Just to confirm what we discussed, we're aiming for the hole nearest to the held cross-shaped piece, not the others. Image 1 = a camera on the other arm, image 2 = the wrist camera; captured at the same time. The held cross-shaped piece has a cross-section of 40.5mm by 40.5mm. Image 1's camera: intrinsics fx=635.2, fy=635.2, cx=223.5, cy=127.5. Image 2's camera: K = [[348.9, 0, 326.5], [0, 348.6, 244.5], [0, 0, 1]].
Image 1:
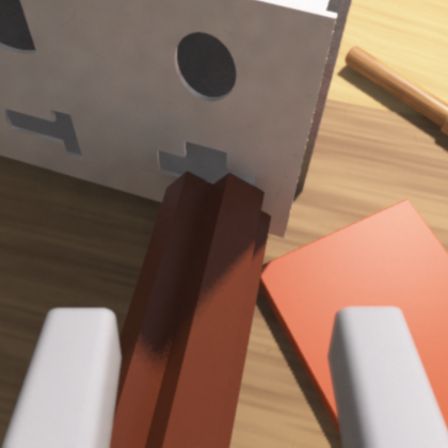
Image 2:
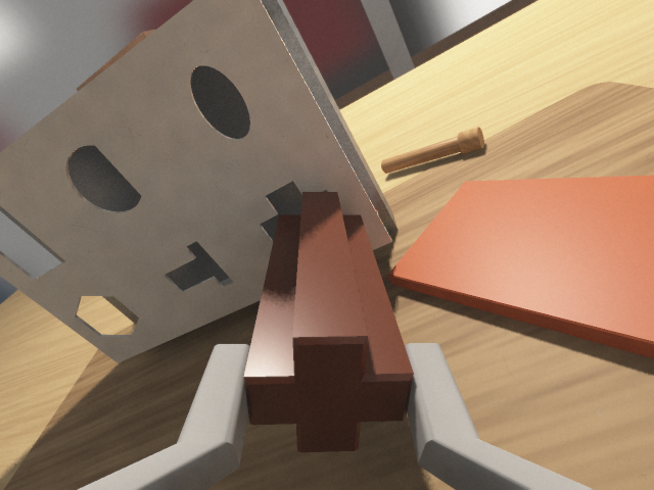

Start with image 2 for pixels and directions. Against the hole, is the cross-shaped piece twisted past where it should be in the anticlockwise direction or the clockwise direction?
clockwise
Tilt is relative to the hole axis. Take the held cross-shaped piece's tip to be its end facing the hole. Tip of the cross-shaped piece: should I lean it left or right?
Right.
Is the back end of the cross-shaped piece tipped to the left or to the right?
right
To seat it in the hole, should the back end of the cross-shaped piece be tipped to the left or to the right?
left
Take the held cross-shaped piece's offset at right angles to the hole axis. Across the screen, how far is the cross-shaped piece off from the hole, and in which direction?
10.5 mm to the right
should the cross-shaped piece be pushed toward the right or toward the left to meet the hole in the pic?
toward the left
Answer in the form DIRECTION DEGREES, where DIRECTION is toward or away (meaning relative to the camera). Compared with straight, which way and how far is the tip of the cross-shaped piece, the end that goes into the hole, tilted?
away 6
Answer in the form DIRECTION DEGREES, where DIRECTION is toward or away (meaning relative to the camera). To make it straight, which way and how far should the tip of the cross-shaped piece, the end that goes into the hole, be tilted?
toward 6
